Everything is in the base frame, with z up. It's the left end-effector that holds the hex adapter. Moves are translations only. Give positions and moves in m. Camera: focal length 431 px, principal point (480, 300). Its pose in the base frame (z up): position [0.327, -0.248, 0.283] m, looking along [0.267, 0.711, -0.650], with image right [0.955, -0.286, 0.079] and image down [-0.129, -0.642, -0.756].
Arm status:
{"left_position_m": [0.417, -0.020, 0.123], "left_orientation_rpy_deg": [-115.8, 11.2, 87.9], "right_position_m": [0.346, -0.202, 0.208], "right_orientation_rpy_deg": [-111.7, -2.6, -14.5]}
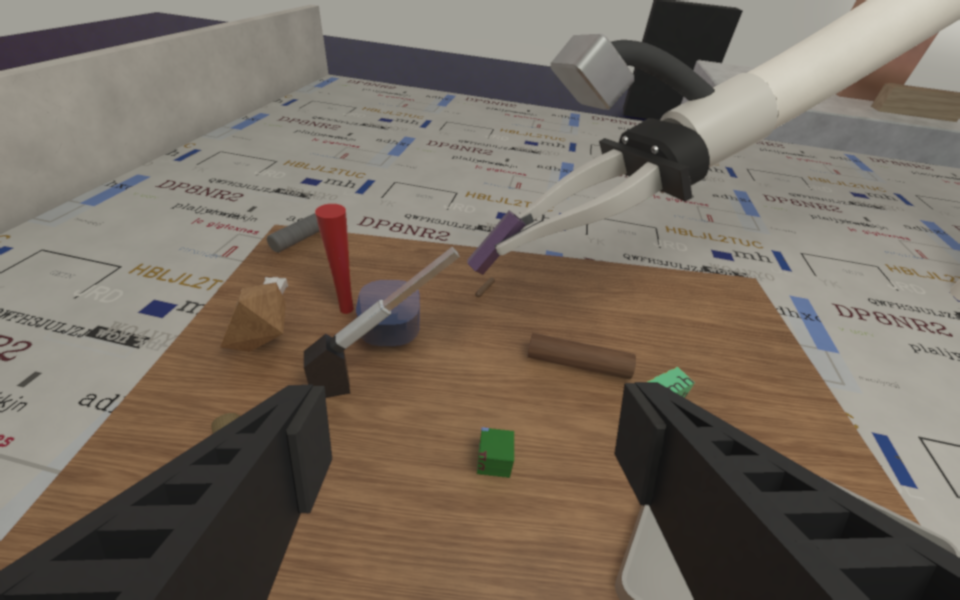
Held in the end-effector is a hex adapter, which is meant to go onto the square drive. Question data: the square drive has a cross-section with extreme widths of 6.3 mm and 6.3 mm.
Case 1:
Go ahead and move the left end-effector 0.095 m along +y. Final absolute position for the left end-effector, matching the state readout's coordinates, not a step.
[0.417, 0.075, 0.123]
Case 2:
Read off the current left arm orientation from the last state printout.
[-115.8, 11.2, 87.9]
